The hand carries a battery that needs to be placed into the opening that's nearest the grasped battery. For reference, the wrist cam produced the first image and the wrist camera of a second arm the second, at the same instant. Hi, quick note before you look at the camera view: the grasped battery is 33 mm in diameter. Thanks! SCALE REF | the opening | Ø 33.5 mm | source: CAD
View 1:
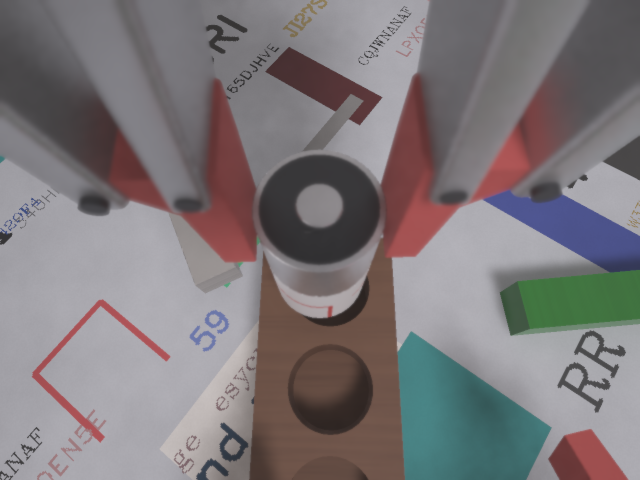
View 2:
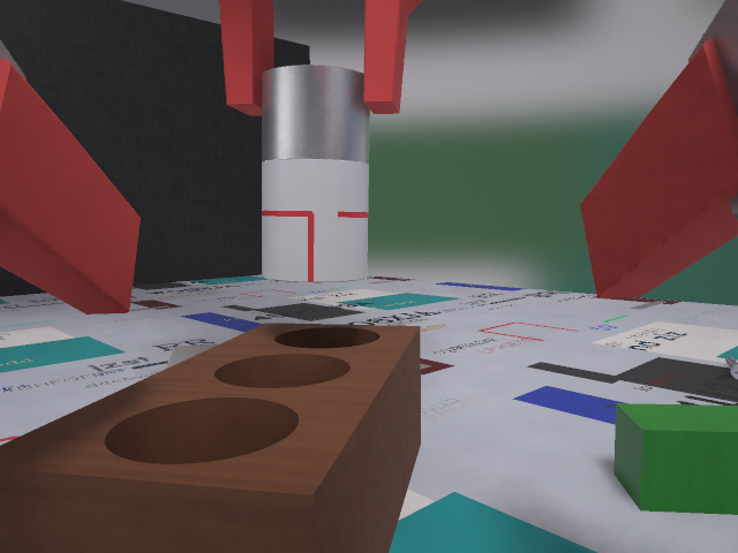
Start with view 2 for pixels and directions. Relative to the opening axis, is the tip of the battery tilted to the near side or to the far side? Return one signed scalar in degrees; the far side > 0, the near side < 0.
+0.8

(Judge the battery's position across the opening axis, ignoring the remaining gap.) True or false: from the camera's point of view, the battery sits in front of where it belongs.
False

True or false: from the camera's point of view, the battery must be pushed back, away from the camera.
False
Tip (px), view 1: (320,275)
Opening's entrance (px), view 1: (330,287)
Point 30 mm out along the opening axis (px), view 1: (328,266)
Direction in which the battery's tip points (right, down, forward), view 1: [0.00, 0.35, 0.94]
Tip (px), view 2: (314,277)
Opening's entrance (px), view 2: (327,336)
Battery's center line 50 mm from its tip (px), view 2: (316,115)
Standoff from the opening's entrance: 19.2 mm
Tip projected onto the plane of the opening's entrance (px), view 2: (316,336)
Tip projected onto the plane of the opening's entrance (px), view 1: (321,287)
